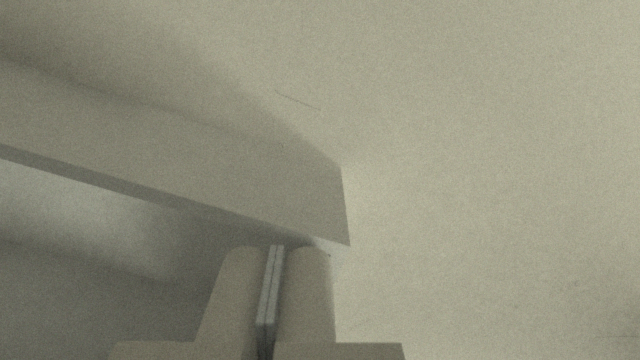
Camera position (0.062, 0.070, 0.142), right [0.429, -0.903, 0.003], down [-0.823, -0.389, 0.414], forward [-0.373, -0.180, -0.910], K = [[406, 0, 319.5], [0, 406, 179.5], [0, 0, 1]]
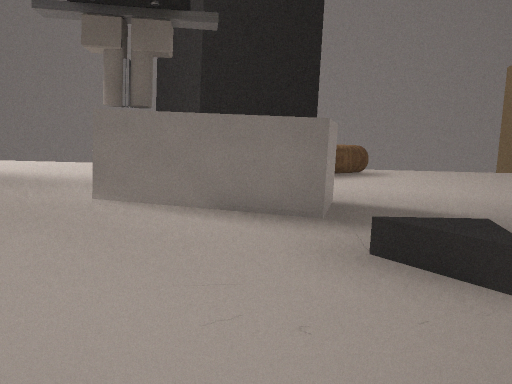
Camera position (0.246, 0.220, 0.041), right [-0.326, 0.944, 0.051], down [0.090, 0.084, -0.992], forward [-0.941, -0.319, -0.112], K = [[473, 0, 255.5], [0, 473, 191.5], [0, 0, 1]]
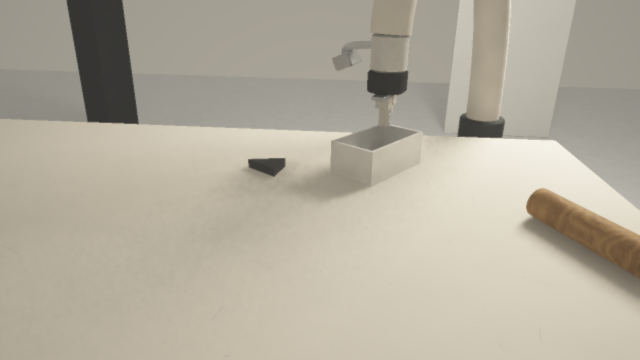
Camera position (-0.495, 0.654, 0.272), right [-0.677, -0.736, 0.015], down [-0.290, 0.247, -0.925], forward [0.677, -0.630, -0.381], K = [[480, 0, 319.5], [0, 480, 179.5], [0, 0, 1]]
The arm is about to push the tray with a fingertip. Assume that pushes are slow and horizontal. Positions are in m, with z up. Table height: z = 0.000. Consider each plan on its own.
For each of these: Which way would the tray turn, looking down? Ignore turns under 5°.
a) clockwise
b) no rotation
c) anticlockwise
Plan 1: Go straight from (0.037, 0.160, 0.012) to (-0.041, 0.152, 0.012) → c
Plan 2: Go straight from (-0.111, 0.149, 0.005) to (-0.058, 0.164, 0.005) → a
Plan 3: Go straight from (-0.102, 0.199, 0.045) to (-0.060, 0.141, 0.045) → b
